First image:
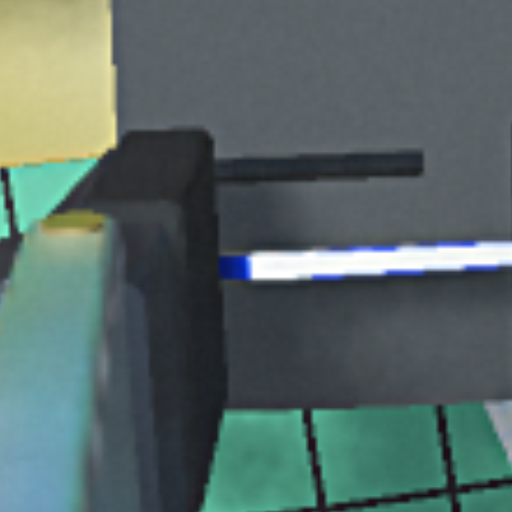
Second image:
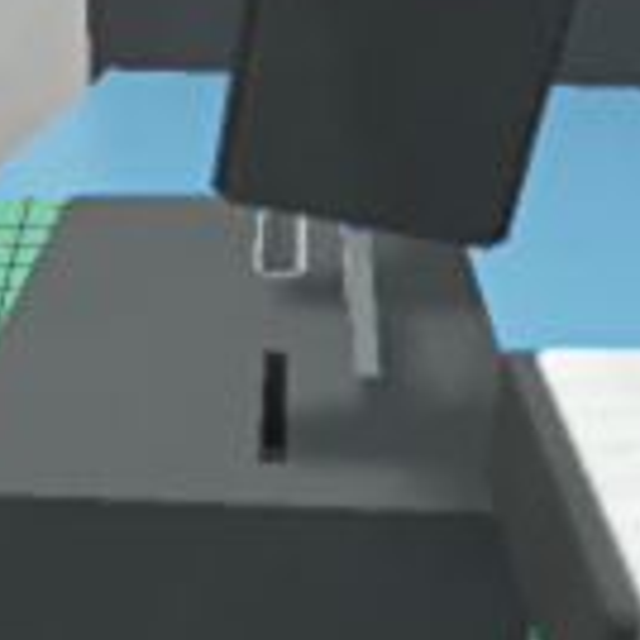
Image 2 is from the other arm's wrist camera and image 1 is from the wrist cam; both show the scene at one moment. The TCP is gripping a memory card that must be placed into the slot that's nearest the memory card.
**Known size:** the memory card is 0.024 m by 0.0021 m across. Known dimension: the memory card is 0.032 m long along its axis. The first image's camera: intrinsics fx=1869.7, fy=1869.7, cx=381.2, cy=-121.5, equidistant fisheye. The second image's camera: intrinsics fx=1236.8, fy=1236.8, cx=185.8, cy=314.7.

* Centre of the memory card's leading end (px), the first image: [305, 260]
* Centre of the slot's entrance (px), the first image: [304, 168]
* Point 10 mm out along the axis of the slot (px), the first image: [297, 175]
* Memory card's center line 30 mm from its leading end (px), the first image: [382, 260]
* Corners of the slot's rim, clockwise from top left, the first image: [186, 161], [422, 151], [423, 175], [187, 185]
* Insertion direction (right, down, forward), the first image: [0.03, 0.09, 1.00]
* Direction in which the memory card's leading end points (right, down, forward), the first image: [-0.26, 0.20, 0.95]
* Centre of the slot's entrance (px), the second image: [274, 401]
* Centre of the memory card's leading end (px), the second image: [363, 355]
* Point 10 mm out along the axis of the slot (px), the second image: [276, 314]
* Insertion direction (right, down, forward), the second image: [0.01, 0.91, 0.41]
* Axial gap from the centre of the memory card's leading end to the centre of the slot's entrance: 5.7 mm
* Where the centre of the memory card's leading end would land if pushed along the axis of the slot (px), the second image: [360, 404]
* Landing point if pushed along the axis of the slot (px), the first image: [309, 254]

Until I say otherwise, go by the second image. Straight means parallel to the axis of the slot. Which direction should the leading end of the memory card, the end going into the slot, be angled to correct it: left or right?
left

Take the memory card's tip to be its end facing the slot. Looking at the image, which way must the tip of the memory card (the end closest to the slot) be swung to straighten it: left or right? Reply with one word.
left

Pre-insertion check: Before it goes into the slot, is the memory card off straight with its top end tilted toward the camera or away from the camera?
Its top end is tilted 17° away from the camera.

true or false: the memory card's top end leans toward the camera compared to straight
false

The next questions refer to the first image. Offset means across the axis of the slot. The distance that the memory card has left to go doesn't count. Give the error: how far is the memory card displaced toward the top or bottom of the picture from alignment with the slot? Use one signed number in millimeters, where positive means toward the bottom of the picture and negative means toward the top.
+8.9 mm

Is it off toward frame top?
No
